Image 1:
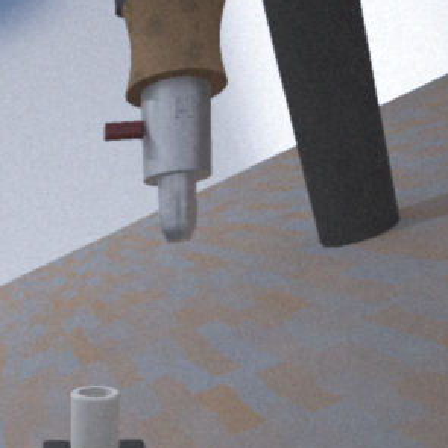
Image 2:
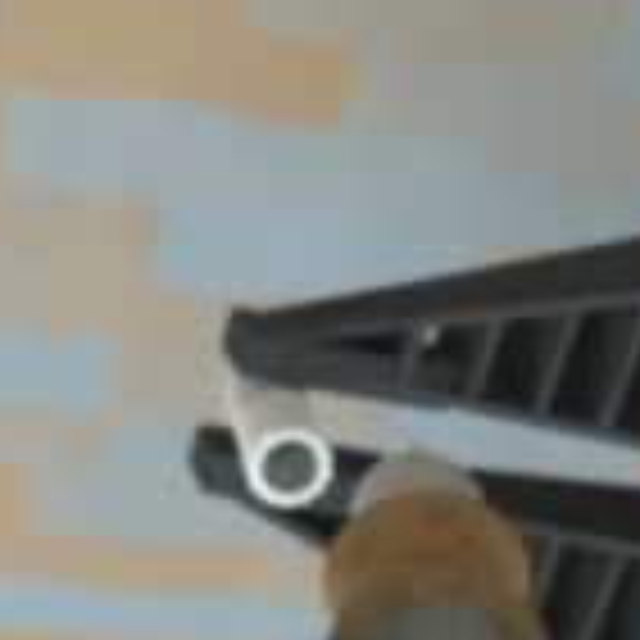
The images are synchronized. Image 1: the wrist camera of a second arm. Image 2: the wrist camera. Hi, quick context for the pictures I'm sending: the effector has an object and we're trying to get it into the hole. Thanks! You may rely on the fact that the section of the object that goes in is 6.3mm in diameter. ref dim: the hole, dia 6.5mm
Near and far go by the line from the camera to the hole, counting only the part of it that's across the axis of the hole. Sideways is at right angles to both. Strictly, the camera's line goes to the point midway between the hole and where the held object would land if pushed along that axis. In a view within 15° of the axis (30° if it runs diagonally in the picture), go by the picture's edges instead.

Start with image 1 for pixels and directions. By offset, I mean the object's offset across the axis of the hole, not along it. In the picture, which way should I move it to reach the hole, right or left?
left
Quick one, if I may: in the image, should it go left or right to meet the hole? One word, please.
left
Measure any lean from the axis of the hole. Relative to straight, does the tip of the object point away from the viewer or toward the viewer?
toward
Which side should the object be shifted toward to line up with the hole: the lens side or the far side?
the far side
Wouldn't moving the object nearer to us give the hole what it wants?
No
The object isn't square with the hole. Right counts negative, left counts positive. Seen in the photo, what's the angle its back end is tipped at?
3.6°
